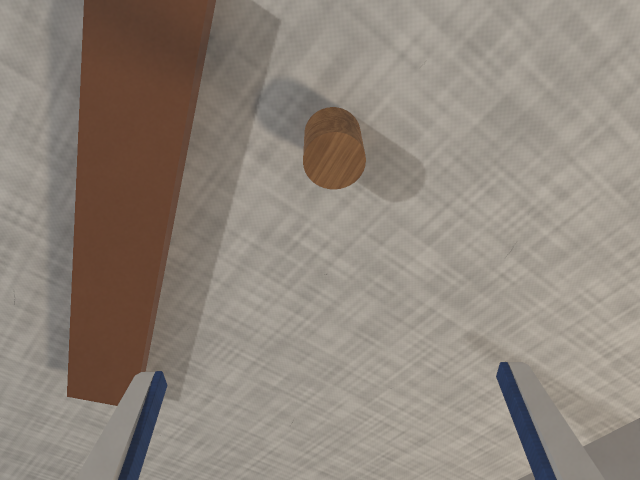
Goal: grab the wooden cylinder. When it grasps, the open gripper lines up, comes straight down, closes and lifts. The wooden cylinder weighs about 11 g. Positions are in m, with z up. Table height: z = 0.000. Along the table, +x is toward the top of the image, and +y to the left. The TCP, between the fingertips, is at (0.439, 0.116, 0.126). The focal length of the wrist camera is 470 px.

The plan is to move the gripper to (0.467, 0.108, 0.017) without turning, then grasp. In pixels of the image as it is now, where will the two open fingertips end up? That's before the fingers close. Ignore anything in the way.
(232, 144) and (452, 136)

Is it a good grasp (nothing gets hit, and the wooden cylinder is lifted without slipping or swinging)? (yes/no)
yes
